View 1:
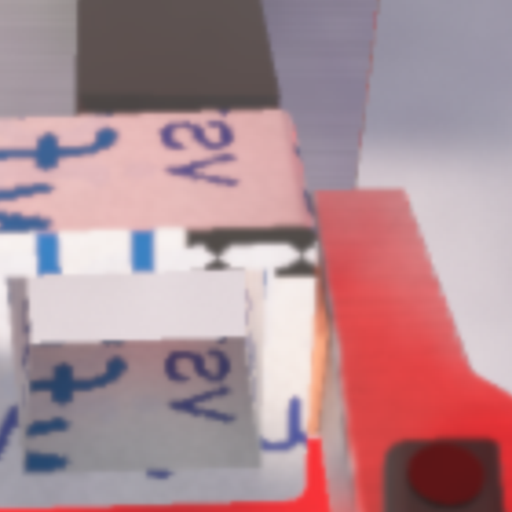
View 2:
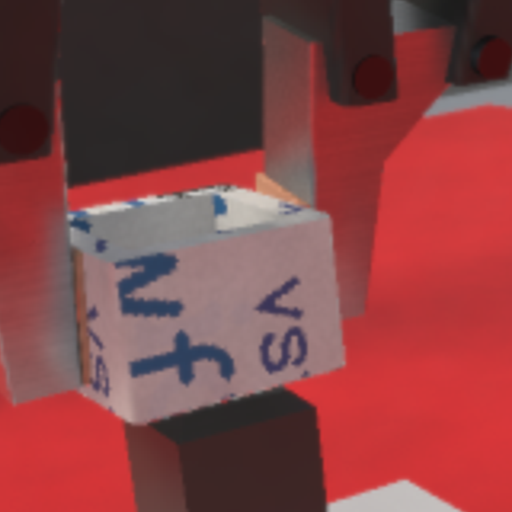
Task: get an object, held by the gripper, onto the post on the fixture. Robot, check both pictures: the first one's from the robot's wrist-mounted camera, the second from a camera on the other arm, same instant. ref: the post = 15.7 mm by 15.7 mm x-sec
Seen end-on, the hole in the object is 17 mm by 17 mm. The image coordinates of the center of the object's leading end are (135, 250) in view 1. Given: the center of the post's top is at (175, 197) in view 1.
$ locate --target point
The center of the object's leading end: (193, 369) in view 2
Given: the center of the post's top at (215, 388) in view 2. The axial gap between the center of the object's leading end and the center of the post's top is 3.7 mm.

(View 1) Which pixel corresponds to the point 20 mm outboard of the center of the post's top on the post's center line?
(186, 348)
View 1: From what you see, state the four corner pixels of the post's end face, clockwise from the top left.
(100, 129), (254, 131), (244, 261), (99, 259)
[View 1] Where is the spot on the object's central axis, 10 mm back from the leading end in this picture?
(137, 325)
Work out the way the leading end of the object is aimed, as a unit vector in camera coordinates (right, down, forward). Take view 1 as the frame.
[-0.02, -0.60, 0.80]
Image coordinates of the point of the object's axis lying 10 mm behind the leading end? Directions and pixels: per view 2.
(181, 277)
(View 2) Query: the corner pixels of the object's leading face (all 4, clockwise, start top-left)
(39, 370), (242, 320), (349, 367), (134, 427)
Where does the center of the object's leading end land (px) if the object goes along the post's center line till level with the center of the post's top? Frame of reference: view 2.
(197, 401)
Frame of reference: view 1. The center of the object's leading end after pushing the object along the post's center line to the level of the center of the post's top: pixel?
(134, 225)
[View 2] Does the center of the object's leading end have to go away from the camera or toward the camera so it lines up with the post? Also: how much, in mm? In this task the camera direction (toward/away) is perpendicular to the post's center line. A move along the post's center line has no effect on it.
3.5 mm away
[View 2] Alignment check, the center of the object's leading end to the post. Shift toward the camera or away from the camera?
Away
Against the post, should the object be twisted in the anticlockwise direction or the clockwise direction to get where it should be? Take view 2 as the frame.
clockwise
